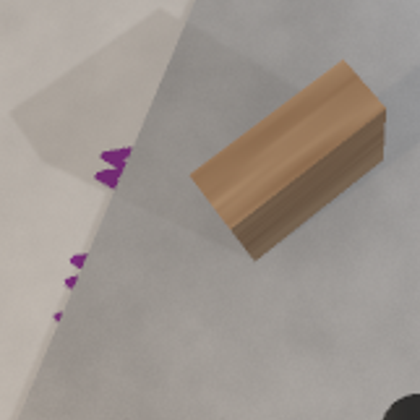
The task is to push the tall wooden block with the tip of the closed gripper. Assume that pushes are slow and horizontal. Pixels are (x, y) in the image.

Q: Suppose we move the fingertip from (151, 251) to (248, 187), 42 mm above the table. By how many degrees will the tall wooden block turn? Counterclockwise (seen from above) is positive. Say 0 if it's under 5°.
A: 0
